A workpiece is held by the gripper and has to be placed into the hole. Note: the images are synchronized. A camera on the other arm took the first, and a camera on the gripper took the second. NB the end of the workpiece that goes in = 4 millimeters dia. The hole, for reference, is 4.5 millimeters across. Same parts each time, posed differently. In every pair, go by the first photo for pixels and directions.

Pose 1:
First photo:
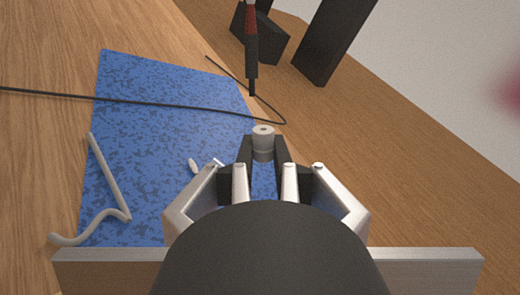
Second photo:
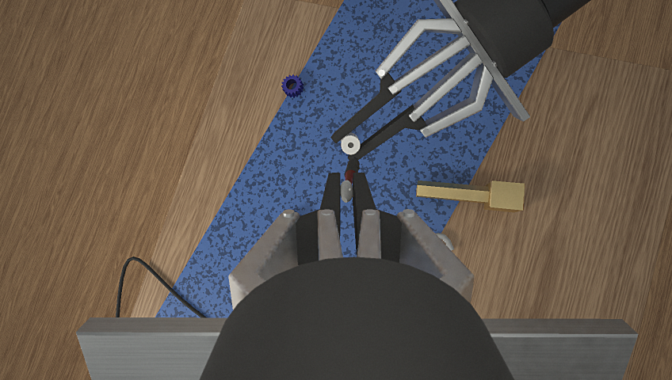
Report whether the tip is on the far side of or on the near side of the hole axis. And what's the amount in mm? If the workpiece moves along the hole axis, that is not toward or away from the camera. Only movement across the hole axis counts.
3.0 mm to the far side
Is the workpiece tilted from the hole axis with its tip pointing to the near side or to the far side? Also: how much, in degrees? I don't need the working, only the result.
7.7° to the near side
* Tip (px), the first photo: [251, 96]
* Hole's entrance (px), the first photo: [263, 129]
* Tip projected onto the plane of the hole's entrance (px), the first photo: [252, 127]
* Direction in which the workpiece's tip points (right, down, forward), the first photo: [0.00, 0.92, 0.38]

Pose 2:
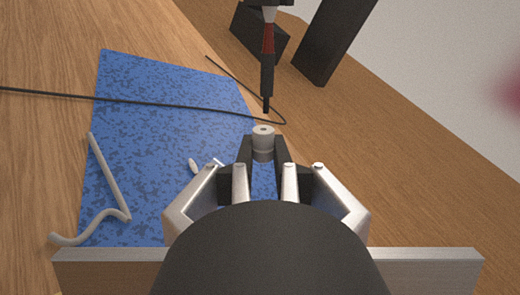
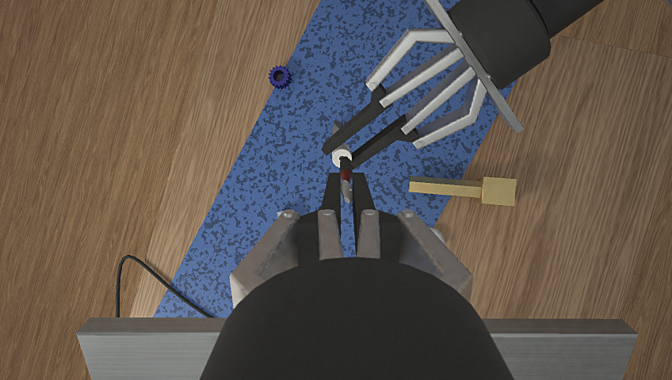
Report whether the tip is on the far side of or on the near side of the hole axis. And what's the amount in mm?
4.0 mm to the near side
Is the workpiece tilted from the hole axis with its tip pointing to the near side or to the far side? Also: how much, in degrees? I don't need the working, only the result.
0.9° to the near side
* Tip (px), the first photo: [265, 112]
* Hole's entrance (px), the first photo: [263, 129]
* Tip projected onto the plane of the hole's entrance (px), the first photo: [265, 131]
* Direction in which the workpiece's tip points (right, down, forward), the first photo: [-0.03, 0.87, 0.49]

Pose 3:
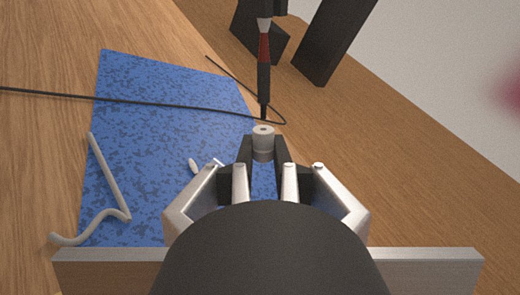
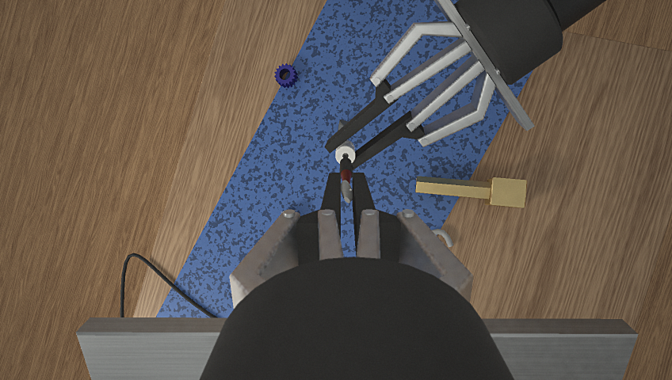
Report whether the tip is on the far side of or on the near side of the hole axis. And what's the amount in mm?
0.0 mm
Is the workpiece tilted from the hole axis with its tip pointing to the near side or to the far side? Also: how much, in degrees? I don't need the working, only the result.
0.0°
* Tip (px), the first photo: [263, 118]
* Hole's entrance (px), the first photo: [263, 129]
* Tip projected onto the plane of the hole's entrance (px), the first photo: [263, 129]
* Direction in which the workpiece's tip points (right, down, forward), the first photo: [0.00, 0.87, 0.50]
